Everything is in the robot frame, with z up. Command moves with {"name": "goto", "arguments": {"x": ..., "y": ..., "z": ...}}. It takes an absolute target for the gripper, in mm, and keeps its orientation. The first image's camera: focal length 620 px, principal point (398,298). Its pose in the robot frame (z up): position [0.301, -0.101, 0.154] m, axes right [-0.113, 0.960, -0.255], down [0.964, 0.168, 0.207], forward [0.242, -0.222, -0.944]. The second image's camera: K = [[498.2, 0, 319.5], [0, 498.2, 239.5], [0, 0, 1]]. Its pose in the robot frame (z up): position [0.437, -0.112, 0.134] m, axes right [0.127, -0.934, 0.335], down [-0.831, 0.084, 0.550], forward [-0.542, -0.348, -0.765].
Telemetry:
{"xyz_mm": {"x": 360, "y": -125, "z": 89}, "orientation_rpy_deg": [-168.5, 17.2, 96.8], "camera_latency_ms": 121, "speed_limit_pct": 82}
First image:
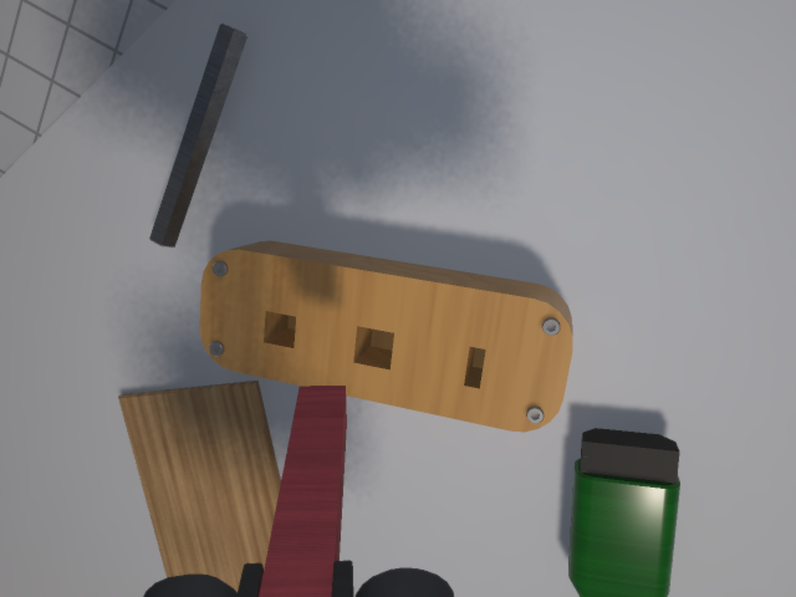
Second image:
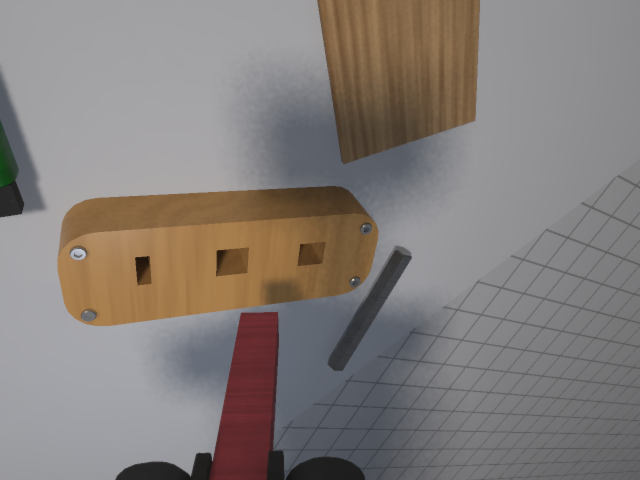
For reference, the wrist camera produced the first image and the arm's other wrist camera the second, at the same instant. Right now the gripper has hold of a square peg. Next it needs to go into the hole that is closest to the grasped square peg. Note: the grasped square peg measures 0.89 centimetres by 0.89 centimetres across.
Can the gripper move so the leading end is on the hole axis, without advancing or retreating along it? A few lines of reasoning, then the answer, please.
Now at {"x": 360, "y": -125, "z": 89}
Move by {"x": -3, "y": 0, "z": 0}
x: 360 - 3 = 357
y: -125 + 0 = -125
z: 89 + 0 = 89
Answer: {"name": "goto", "arguments": {"x": 357, "y": -125, "z": 89}}
